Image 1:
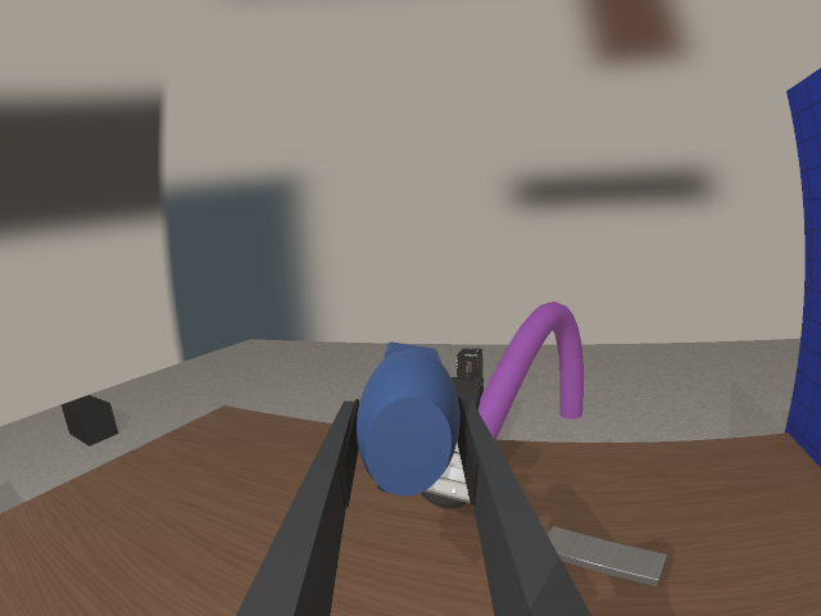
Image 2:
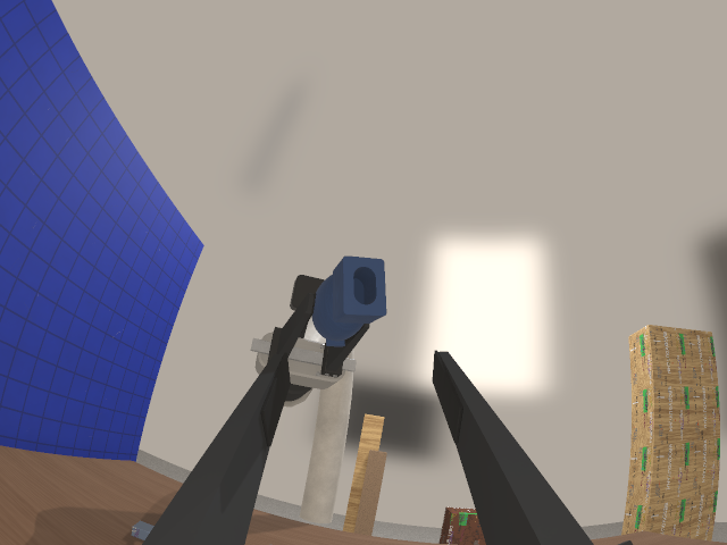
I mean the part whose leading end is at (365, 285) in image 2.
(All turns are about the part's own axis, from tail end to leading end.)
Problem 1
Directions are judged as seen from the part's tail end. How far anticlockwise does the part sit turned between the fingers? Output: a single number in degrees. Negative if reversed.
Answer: -10
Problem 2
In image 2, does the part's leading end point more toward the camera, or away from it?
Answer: Toward
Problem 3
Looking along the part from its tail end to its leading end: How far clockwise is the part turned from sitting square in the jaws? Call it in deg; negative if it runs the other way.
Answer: +10
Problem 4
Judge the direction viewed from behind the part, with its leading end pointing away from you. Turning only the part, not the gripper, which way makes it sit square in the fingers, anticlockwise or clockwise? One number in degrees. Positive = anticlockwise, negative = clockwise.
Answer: +10
